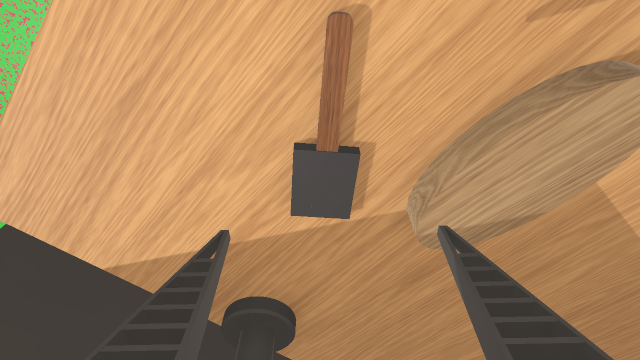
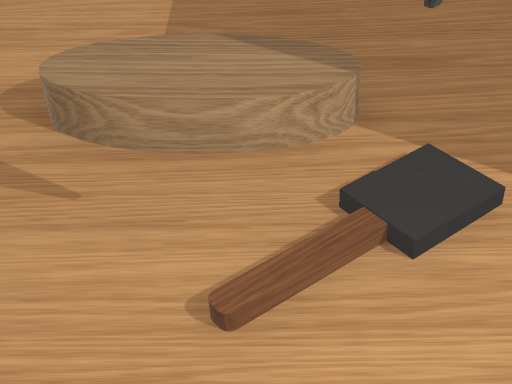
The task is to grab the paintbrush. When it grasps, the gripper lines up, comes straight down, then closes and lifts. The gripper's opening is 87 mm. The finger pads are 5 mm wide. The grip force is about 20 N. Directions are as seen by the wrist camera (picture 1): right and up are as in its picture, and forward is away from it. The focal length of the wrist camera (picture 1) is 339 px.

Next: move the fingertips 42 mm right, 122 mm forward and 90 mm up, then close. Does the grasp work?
No

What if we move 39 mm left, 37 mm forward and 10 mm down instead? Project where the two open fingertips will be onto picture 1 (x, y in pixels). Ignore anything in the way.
[173, 241] and [338, 237]

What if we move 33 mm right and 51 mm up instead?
[308, 112] and [517, 107]
